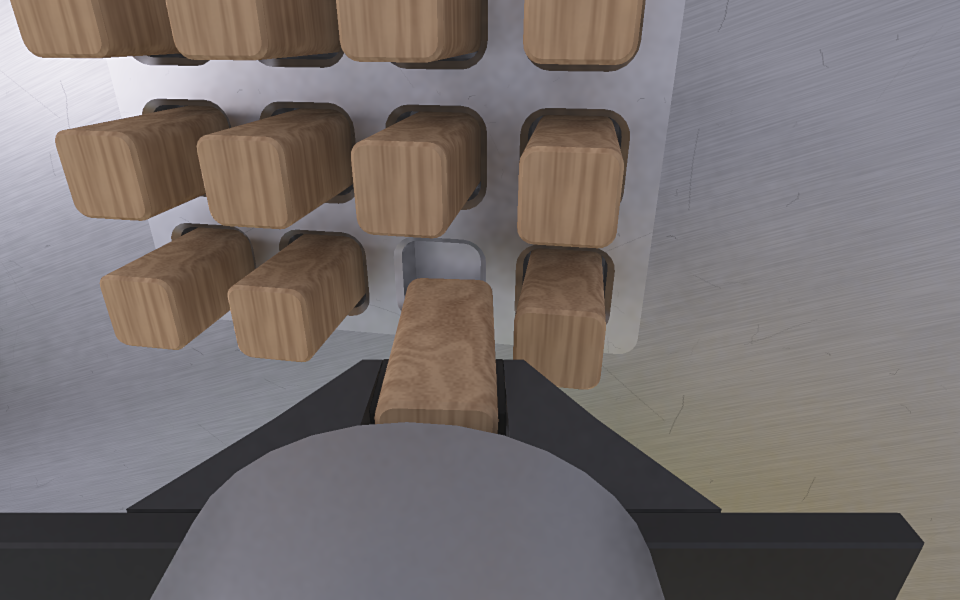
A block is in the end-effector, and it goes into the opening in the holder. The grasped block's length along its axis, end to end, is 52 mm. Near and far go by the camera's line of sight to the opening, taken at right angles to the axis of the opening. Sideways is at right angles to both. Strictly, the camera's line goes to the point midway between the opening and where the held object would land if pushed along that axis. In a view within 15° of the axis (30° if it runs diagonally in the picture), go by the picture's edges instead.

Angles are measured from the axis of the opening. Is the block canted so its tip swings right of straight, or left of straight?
Left
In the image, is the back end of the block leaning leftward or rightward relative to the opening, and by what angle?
Rightward, 9.4°
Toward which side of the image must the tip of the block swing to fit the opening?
Right
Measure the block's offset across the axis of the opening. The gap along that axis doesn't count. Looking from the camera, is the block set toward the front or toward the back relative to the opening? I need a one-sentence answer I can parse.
It is set toward the front.
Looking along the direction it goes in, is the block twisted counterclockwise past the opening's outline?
No.
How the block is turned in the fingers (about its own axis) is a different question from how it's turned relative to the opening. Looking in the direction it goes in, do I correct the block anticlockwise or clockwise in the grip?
anticlockwise
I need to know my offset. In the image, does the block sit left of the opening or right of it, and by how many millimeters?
Right of it, 6.8 mm
